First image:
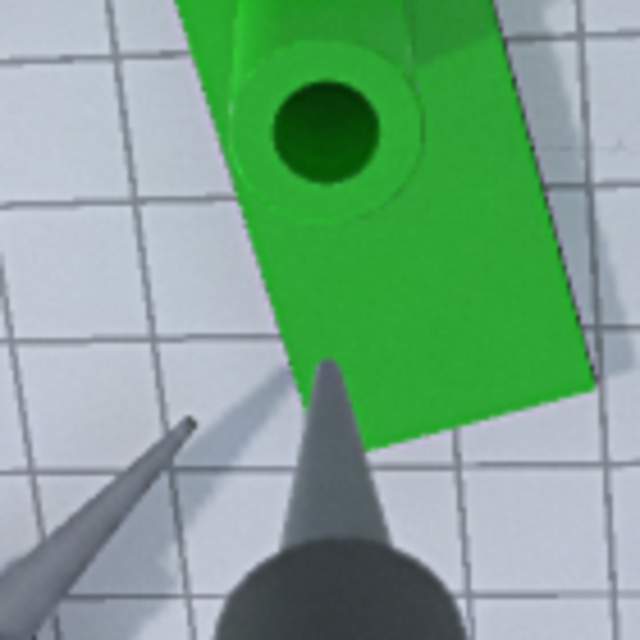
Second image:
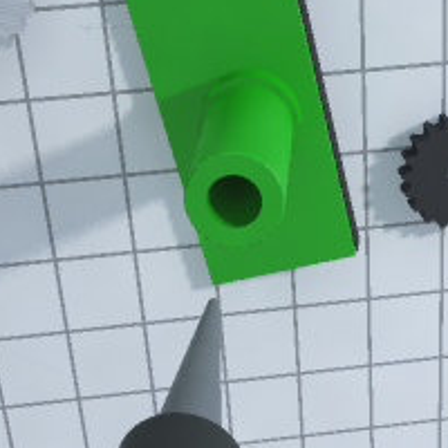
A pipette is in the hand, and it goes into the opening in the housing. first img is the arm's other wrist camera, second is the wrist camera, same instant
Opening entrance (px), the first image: (326, 132)
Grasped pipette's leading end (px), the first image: (328, 370)
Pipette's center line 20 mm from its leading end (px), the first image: (332, 462)
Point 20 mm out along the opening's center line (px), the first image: (329, 186)
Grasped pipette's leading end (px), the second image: (213, 304)
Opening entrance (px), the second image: (234, 201)
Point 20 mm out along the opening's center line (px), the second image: (227, 236)
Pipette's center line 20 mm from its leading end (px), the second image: (203, 357)
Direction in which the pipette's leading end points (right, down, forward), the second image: [0.03, -0.54, 0.84]
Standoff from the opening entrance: 60.9 mm
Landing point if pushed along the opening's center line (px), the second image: (238, 183)
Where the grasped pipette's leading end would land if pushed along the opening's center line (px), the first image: (319, 169)
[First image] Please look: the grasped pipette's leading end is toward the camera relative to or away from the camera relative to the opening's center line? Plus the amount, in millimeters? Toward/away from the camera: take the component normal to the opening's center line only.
Away, 4.4 mm
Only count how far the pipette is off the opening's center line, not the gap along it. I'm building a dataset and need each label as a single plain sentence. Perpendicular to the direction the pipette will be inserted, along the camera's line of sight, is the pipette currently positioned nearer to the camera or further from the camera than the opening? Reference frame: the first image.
It is positioned further from the camera.
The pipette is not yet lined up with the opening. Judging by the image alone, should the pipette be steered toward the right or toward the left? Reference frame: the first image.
Toward the right
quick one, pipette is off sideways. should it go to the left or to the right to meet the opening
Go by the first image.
to the right
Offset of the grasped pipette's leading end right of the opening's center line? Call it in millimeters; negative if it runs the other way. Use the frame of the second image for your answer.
0.0
